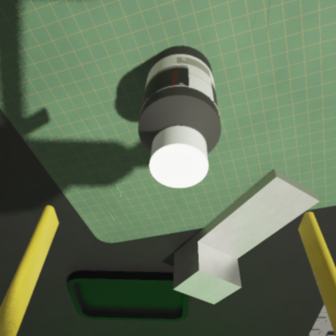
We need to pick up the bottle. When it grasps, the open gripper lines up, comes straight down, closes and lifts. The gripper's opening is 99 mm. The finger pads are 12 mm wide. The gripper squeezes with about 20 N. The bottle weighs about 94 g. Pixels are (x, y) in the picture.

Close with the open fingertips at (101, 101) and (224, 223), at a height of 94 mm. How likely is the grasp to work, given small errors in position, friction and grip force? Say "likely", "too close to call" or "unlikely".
too close to call
